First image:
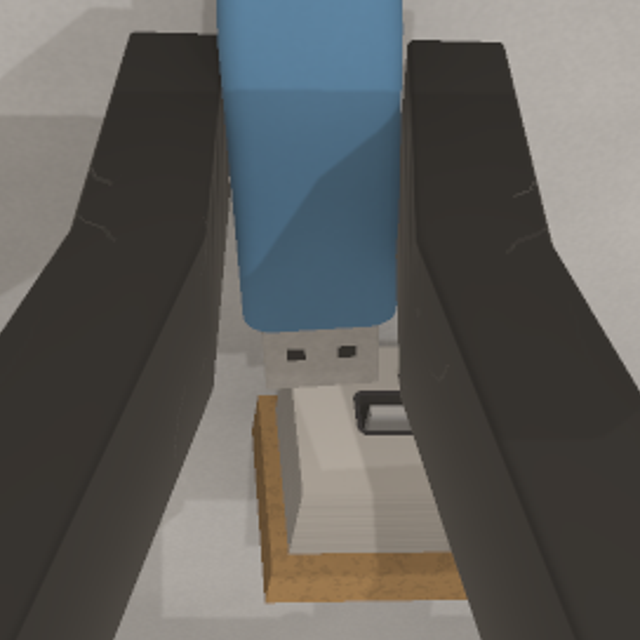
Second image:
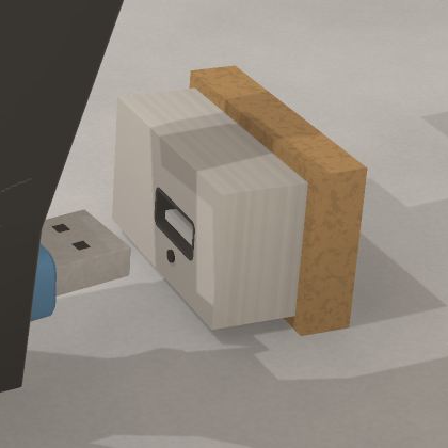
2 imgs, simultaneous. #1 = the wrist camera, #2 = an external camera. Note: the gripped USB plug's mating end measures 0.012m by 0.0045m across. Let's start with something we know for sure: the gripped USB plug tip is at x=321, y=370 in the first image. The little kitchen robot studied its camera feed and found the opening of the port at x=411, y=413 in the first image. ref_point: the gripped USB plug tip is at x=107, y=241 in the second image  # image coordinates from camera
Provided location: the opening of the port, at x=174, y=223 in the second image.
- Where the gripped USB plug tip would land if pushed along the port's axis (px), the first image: x=301, y=457
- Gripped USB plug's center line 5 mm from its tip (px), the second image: x=75, y=250
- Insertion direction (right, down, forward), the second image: [0.94, -0.12, 0.32]
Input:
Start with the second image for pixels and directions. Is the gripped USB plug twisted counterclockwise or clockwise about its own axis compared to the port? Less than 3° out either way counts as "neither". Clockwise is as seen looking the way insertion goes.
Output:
neither
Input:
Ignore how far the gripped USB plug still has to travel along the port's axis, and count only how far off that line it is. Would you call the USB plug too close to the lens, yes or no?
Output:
Yes
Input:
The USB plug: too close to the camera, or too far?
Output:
Too close
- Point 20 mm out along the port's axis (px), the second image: x=45, y=242
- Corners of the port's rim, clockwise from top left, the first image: x=357, y=395, x=459, y=395, x=466, y=430, x=362, y=430
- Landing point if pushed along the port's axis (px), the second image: x=218, y=225
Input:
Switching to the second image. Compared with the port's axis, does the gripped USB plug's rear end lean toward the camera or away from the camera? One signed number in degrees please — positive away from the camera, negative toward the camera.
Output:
-7.1
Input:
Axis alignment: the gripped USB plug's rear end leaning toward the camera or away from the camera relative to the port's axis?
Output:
Toward
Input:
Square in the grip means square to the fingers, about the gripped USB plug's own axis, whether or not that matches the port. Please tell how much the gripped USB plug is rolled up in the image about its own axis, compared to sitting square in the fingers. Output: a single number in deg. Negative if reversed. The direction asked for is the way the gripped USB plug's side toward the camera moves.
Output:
4.7
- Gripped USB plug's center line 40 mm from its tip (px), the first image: x=311, y=85
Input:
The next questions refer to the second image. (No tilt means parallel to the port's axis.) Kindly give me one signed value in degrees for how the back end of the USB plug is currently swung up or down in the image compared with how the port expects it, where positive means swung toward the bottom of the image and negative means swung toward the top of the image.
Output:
+6.0°
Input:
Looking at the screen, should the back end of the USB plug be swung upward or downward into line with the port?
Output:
upward
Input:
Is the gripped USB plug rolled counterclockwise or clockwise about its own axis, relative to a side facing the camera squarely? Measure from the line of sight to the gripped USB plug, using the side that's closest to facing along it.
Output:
Clockwise
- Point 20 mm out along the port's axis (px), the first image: x=445, y=306
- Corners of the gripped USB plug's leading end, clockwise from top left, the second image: x=85, y=208, x=131, y=246, x=130, y=276, x=84, y=237
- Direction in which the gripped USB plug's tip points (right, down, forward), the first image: [0.03, 0.72, 0.69]
